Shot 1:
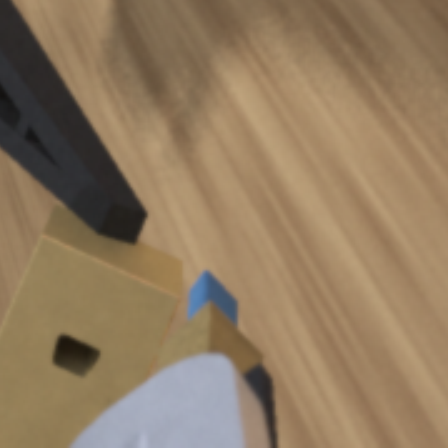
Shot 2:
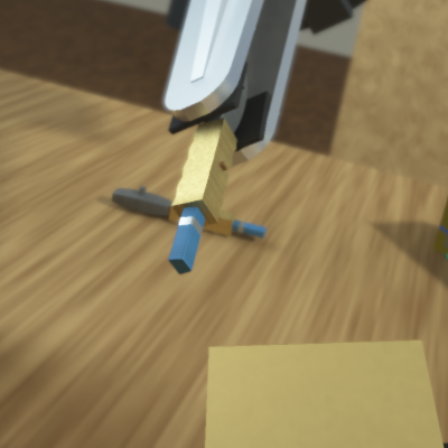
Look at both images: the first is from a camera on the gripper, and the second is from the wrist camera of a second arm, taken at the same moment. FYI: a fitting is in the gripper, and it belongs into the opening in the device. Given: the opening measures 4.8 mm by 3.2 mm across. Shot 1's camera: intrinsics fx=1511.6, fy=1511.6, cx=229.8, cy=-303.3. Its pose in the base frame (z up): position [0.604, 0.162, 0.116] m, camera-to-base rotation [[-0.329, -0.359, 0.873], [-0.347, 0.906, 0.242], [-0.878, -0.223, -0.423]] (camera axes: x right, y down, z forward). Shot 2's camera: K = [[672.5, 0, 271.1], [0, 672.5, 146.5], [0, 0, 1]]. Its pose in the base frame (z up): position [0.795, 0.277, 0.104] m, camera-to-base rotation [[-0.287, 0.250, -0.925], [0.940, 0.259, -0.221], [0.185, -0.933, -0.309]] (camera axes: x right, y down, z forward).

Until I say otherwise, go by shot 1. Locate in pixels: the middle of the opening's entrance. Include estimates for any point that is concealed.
(74, 356)

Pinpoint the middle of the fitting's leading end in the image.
(212, 294)

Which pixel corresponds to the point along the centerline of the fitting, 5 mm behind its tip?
(211, 319)

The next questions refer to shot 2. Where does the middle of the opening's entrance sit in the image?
(287, 374)

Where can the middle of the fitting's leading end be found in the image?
(180, 266)

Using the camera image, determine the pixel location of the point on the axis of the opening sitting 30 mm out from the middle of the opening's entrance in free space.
(279, 201)

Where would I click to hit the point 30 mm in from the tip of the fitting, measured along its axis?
(214, 144)

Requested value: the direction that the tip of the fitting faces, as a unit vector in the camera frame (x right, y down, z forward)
[-0.12, 0.67, -0.73]

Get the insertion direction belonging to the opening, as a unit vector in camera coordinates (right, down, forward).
[0.03, 0.70, -0.71]

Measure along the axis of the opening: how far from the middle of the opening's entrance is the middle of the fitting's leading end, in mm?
23.4 mm

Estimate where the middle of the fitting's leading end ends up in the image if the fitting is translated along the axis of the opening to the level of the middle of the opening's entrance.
(169, 405)

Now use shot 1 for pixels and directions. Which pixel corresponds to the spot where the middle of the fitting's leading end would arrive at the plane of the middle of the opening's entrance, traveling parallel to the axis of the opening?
(209, 236)

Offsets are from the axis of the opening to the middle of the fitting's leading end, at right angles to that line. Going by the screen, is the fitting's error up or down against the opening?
The error is up on the screen.

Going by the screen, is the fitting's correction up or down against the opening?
The correction is down on the screen.

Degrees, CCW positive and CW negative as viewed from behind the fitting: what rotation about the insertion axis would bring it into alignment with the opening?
23°

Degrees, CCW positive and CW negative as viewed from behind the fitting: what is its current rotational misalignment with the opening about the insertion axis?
-23°

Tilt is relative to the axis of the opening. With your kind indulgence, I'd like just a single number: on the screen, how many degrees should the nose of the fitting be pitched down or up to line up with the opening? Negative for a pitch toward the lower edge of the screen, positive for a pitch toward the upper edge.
-9°

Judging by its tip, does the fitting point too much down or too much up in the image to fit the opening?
up

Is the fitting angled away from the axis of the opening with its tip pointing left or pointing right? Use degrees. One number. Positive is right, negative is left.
+2

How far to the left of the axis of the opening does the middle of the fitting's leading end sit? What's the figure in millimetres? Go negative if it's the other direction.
-13.9

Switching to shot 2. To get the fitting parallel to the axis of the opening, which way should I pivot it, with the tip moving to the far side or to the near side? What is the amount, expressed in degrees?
Far side, 2°
